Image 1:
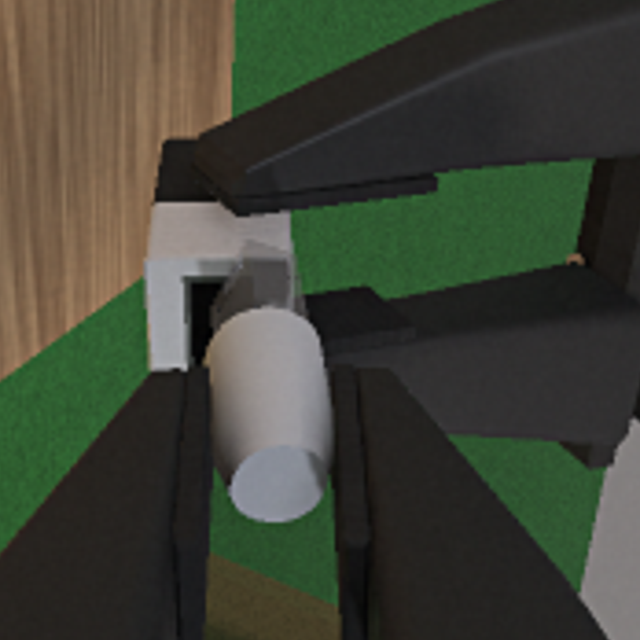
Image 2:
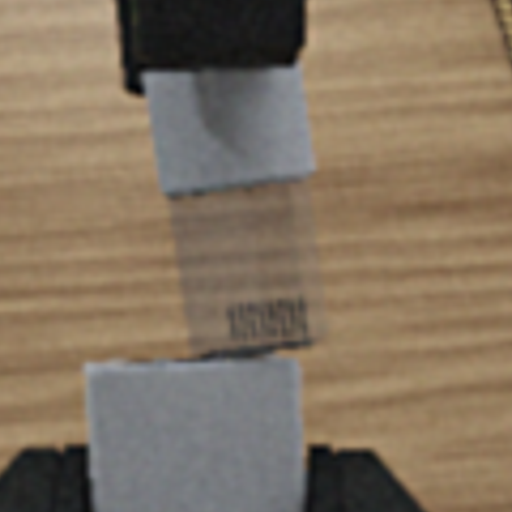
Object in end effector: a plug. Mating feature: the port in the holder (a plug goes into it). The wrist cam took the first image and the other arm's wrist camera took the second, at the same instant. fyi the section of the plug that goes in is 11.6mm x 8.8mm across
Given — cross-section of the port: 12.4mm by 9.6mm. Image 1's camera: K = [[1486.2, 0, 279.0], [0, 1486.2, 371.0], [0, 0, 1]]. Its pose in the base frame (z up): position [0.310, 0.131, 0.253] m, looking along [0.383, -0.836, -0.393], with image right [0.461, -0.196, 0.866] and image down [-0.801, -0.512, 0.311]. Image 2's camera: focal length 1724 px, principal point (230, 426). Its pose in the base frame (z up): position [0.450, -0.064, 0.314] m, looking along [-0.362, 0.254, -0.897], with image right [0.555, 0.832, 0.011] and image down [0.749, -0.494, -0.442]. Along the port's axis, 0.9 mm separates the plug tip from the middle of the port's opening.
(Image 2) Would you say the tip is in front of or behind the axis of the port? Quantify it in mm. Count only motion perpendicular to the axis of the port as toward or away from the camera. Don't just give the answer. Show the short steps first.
Image 2: tip at (261, 348), port at (187, 360)
Image 1: tip at (252, 281), port at (219, 323)
Let g be the gap along the axis, d the offset away from image 2's camera, and s the offset to the right in image 2
s ≈ 7.0 mm
In image 2 it looks 0.8 mm out along the axis: 1.0 g + 0.03 d = 0.8
In image 1 it looks 3.8 mm across the axis (right is positive): -1.0 d + 0.03 s = 3.8
Solving: g = 0.9 mm, d = -3.6 mm
Final answer: 3.6 mm in front
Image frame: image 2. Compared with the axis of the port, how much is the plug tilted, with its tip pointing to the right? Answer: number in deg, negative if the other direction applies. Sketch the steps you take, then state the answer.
Tip at (261, 348)
20 mm back along its center line: (230, 132)
If it were straight, that would be at (251, 131)
The difference has a component of 21.2 px to the left
At about 10.91 px/mm, that's 21.2 / 10.91 = 1.9 mm
Its tail end leans asin(1.9 / 20) = 5° that way, so its tip points to the right
Final answer: +5
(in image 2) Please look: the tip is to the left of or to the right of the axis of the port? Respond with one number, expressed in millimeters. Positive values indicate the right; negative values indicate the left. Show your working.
Tip at (261, 348), port at (187, 360)
Gap along the axis ≈ 0.9 mm
Pushed straight in, it lands at (261, 358)
Its miss has a component of 74.4 px to the right
Scale that way ≈ 10.63 px/mm
Offset = 74.4 / 10.63 = 7.0 mm
Final answer: +7.0
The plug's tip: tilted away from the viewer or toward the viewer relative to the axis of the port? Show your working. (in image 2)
If it were straight, the plug would be seen about 89° from end-on
It's seen about 83° from end-on
Its tail end leans 89 - 83 = 6° toward the viewer, so its tip points away from the viewer
Final answer: Away
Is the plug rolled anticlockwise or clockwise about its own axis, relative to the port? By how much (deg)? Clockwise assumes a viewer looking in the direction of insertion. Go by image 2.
24° clockwise
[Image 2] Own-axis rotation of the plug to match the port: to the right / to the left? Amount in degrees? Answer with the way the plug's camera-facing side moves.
24° right
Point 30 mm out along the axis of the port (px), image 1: (211, 459)
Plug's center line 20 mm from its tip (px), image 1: (265, 380)
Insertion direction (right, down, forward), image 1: [-0.01, -0.53, 0.85]
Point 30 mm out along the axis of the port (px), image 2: (172, 41)
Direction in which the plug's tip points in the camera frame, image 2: [0.14, 0.98, 0.16]
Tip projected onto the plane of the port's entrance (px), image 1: (252, 278)
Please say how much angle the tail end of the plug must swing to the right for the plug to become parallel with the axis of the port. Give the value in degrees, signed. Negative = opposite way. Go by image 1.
-5
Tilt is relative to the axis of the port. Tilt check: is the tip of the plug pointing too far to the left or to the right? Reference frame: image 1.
left
